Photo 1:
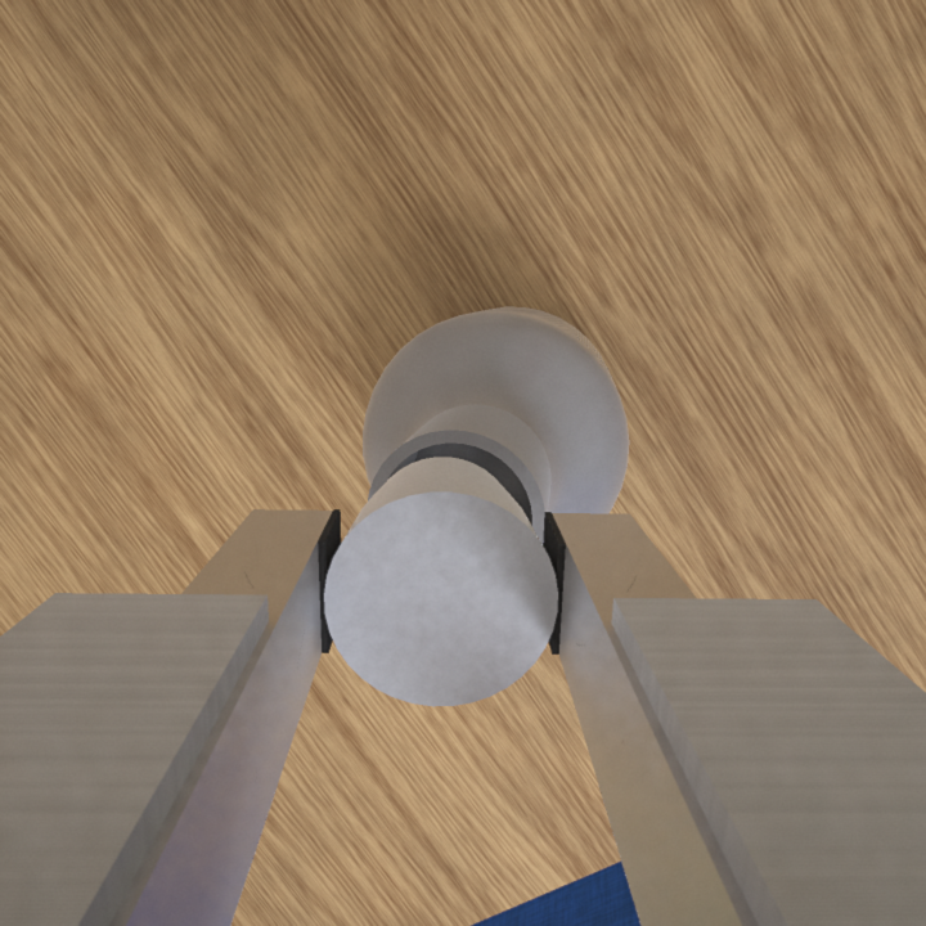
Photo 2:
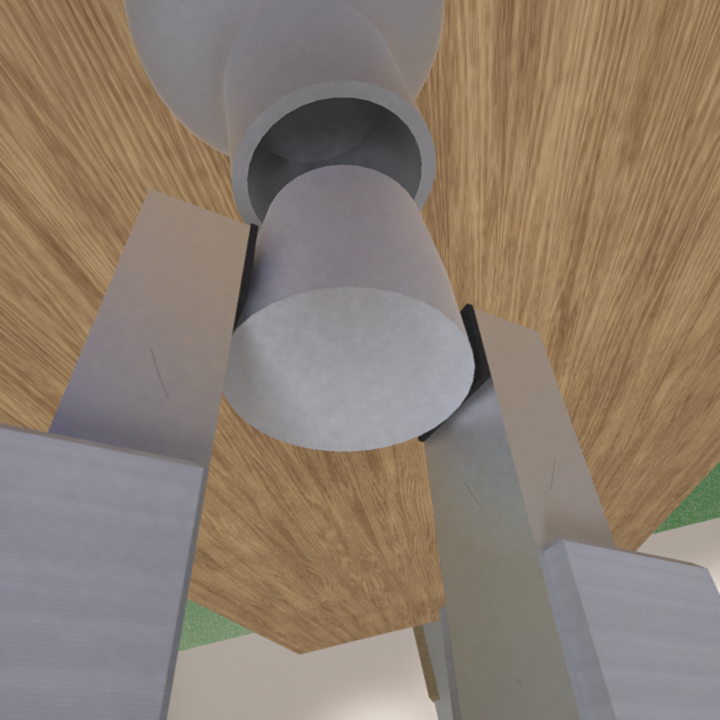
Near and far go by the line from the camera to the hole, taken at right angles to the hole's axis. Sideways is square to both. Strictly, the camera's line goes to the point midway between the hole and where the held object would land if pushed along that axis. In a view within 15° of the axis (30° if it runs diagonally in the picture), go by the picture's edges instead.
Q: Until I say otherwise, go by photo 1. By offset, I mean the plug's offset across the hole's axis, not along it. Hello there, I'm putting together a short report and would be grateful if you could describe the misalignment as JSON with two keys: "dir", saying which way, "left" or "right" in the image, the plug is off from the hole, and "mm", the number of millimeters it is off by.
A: {"dir": "left", "mm": 1.3}
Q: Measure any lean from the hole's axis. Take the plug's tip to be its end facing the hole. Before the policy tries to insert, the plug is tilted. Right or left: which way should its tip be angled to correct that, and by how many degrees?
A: Right, 9 degrees
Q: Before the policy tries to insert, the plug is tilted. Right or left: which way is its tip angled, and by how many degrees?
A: Left, 9 degrees
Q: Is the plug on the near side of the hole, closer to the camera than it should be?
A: Yes
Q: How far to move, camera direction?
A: 2.2 mm away from the camera.
